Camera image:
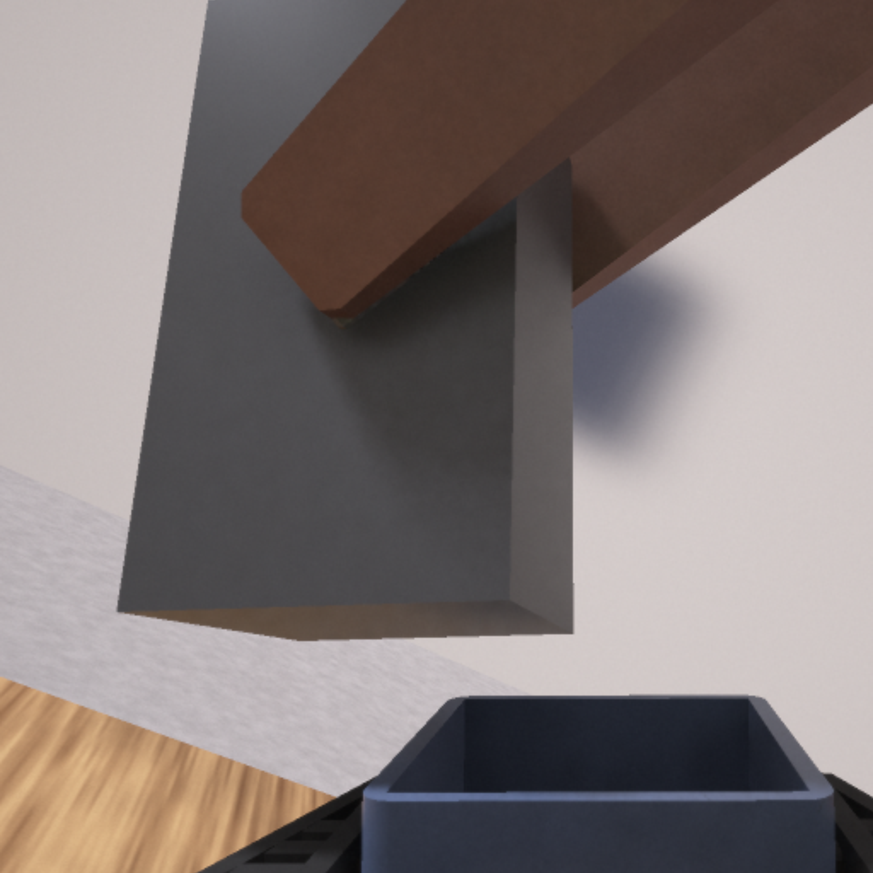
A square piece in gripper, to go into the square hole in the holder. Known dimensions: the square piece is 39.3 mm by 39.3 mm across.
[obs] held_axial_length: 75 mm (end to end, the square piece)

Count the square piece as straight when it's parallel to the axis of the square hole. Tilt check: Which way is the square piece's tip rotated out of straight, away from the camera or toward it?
The tip is rotated 13° toward the camera.

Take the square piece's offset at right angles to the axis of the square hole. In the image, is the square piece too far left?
Yes

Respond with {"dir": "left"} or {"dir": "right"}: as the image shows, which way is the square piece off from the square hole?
{"dir": "left"}

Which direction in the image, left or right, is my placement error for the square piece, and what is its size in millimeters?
Left, 25.6 mm
